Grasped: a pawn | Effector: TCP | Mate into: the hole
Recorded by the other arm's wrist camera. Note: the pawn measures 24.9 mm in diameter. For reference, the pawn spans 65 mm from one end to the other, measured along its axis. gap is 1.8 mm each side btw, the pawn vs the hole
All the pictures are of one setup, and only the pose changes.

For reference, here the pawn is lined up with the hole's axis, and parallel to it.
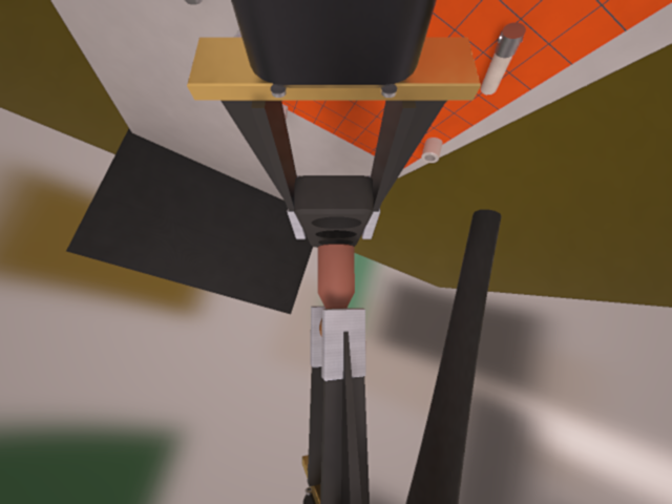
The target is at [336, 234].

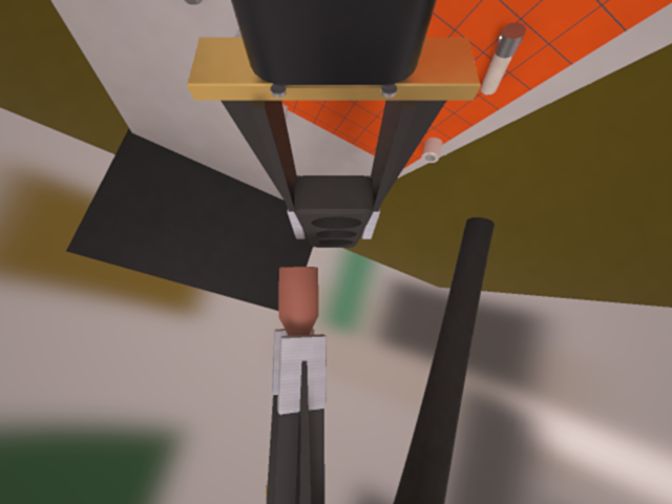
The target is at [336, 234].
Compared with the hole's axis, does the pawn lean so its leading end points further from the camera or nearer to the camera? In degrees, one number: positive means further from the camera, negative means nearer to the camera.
-2

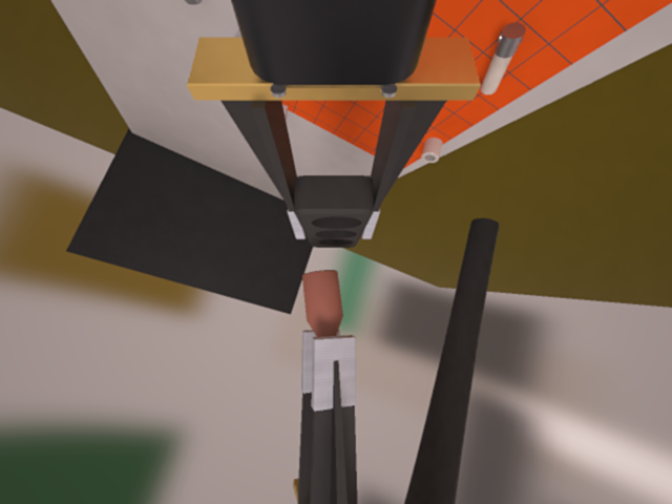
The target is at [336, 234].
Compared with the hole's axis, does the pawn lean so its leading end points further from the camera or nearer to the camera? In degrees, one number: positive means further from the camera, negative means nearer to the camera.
5
